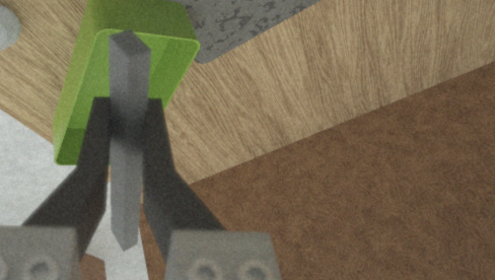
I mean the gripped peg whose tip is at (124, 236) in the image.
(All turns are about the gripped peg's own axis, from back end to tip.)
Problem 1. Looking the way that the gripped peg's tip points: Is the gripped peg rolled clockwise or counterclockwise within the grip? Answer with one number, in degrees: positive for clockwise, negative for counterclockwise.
-31
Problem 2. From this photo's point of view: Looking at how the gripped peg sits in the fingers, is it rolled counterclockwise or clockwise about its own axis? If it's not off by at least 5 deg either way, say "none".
Counterclockwise
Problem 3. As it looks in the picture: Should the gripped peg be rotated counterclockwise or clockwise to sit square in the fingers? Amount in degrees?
31 deg clockwise
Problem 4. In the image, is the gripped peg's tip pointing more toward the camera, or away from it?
Away
